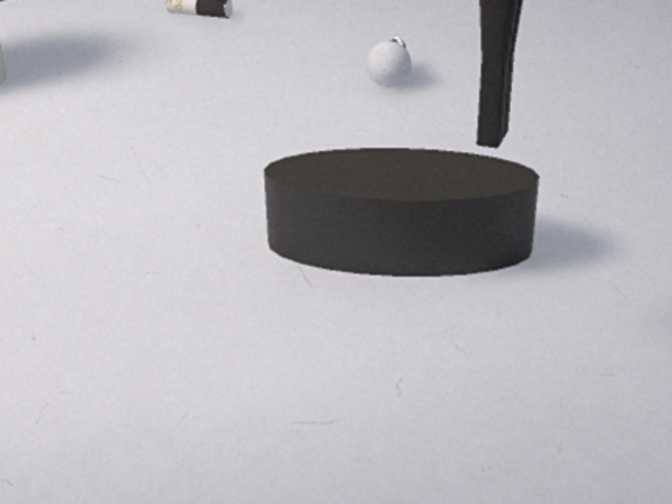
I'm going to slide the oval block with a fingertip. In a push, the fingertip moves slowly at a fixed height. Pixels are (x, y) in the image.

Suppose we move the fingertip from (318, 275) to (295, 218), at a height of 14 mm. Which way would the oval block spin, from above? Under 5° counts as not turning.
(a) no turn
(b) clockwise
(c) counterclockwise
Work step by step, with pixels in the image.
In the image, it goes mostly up.
The center of mass is at (398, 210). Projected to the push's height, it's at (398, 218).
The push's line passes left of the center of mass.
Pushing up, left of the center of mass, turns it clockwise.
Answer: b
